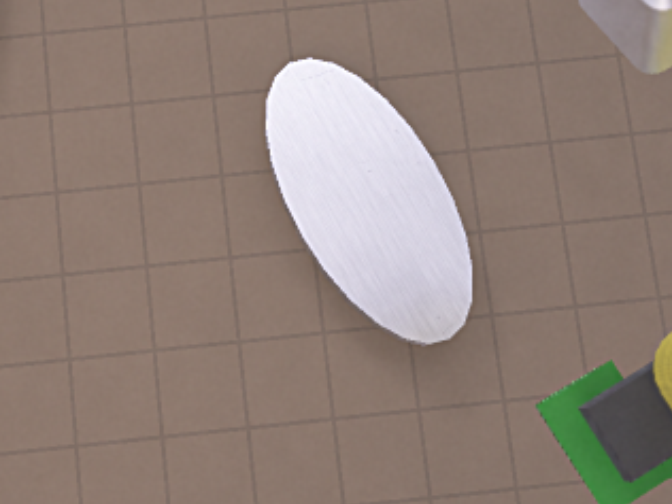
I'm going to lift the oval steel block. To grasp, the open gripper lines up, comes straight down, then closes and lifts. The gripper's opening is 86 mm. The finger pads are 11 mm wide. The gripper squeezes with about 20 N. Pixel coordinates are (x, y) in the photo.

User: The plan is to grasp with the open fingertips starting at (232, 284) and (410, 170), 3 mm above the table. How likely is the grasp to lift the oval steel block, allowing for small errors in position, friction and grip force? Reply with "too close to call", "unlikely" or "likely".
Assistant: unlikely
